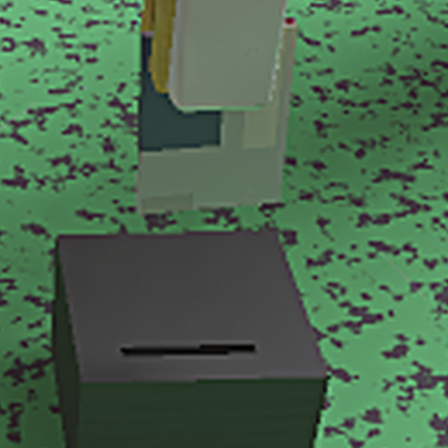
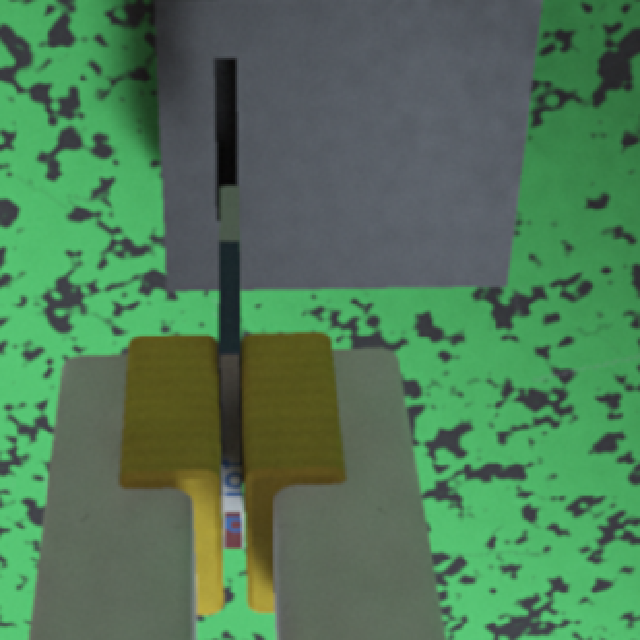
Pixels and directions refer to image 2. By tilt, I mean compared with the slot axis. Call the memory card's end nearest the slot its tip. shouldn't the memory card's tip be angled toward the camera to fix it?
yes

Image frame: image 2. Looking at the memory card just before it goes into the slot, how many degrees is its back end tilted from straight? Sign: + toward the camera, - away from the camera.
+4°

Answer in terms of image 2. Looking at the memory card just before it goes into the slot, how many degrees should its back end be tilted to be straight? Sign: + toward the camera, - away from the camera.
-4°
